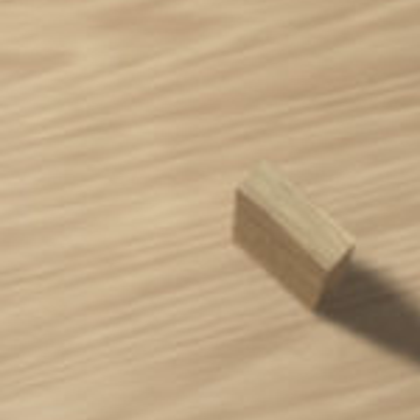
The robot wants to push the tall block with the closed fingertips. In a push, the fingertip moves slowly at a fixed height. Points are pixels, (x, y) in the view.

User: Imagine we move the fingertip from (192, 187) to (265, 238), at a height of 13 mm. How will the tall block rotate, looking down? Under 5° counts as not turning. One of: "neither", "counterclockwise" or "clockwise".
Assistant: neither
